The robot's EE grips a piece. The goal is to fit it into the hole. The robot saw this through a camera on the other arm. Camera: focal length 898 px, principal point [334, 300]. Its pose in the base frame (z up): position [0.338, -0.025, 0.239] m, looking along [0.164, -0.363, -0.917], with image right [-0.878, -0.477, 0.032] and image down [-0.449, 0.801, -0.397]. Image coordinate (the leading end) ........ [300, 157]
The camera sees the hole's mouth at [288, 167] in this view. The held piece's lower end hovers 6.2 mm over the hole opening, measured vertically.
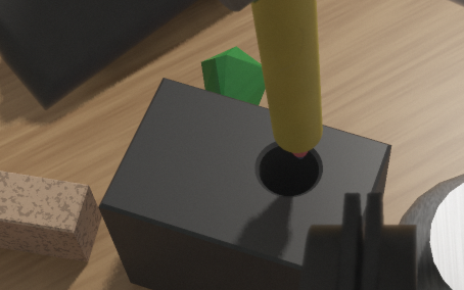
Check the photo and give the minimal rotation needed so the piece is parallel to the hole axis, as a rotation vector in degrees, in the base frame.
[8, 2, 0]
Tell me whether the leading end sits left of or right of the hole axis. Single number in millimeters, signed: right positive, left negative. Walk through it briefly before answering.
Leading end at [300, 157], hole at [288, 167]
Gap along the axis ≈ 6.2 mm
Pushed straight in, it lands at [300, 170]
Its miss has a component of 11.8 px right
Scale that way ≈ 4.01 px/mm
Offset = 11.8 / 4.01 = 2.9 mm
Final answer: 2.9
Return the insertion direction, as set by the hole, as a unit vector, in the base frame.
[0.00, 0.00, -1.00]
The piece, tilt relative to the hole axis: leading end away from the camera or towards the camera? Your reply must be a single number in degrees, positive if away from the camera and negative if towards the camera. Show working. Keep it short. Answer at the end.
If it were straight, the piece would be seen about 32° from end-on
It's seen about 25° from end-on
Its back end leans 32 - 25 = 7° towards the camera, so its leading end points away from the camera
Final answer: 7
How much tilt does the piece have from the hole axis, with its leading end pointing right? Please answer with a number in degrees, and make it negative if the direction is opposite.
3
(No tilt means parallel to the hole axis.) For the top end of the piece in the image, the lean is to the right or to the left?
left
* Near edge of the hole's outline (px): [289, 194]
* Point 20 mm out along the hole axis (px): [287, 121]
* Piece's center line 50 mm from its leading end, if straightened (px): [300, 16]
